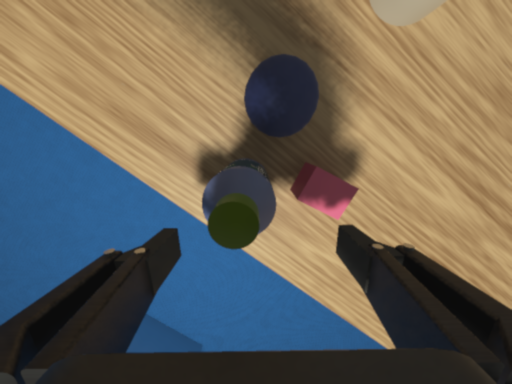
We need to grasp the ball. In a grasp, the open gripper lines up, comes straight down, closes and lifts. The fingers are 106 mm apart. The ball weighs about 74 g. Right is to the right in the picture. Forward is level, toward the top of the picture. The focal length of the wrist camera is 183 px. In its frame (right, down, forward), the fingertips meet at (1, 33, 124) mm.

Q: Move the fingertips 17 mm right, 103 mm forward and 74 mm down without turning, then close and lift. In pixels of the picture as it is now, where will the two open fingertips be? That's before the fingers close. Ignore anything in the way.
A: (218, 99) and (334, 96)

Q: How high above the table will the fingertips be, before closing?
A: 18 mm

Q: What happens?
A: It's held firmly, and lifts cleanly.

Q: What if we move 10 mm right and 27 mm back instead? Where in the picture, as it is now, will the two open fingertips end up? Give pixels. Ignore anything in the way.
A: (198, 276) and (346, 274)

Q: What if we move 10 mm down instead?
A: (184, 235) and (330, 232)
